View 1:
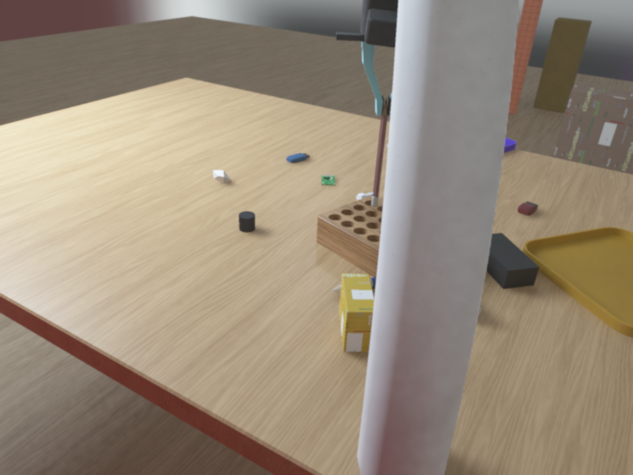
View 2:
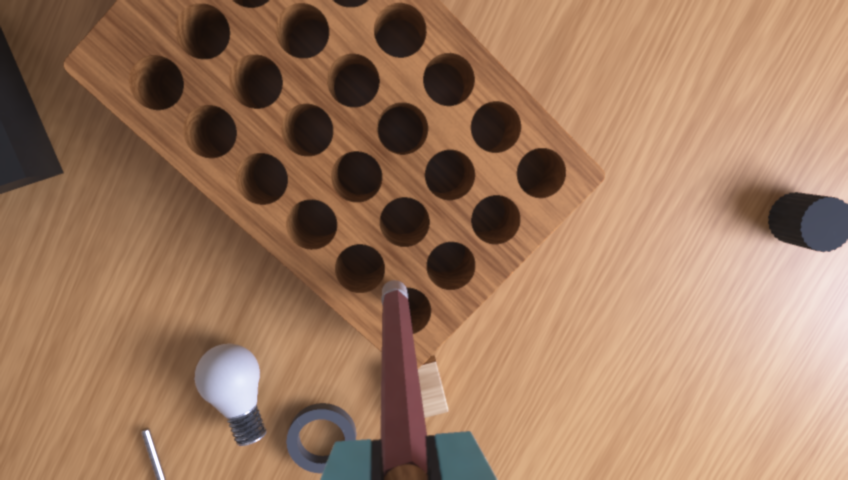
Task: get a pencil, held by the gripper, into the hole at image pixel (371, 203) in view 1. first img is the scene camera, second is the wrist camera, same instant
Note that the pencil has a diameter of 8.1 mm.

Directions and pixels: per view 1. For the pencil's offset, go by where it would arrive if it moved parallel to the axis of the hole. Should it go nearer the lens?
No

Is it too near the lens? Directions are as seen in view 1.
Yes

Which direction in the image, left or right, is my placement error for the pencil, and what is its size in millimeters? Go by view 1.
Right, 4.4 mm
